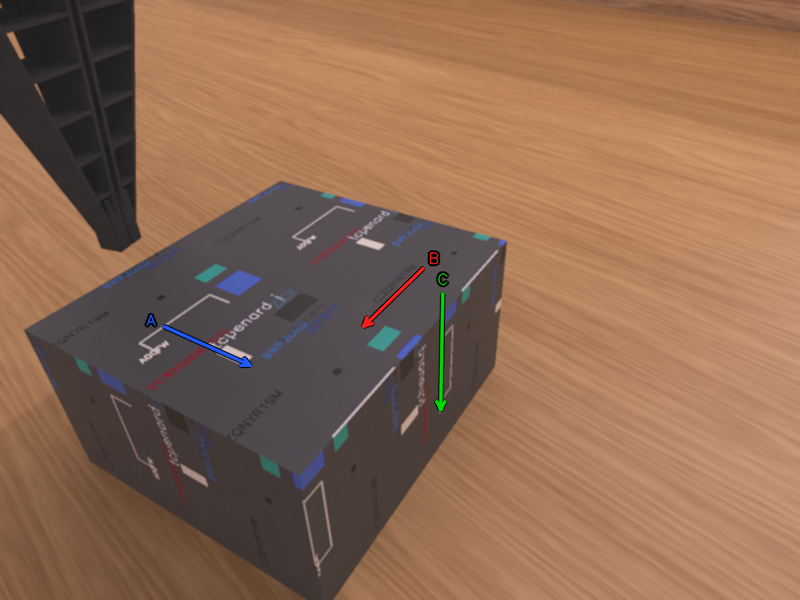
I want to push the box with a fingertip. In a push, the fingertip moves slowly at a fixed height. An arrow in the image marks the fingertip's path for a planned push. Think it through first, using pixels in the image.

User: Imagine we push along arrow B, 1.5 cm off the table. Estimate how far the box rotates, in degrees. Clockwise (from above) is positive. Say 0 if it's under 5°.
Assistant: Center of mass: (298, 351)
Path: (423, 268) to (364, 326)
The line of the push goes through the center of mass.
That leaves almost no lever to turn it.
Answer: 0
